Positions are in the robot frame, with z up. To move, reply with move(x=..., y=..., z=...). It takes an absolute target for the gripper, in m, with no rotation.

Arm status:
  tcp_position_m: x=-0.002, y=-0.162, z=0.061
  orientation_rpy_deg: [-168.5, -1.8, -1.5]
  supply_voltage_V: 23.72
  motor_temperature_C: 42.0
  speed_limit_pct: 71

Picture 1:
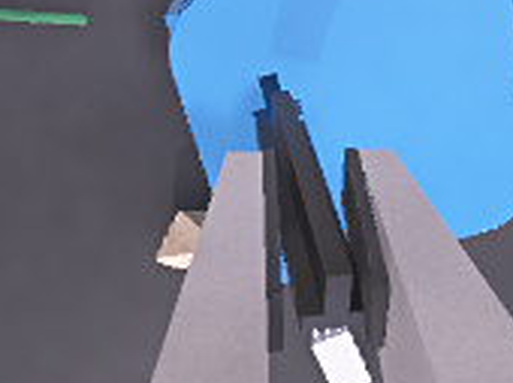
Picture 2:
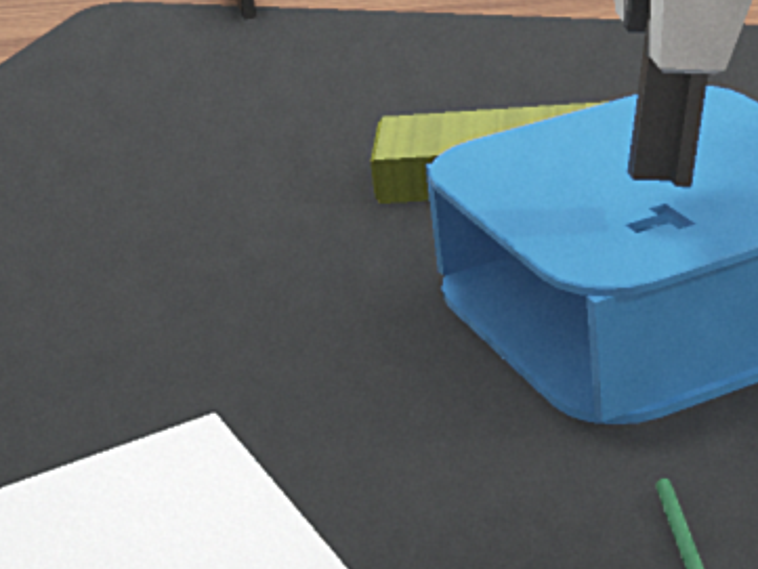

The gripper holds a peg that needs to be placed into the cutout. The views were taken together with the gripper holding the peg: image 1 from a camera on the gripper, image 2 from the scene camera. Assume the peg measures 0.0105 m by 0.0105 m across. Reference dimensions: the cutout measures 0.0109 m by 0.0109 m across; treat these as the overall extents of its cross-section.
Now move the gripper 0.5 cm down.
move(x=-0.002, y=-0.162, z=0.056)
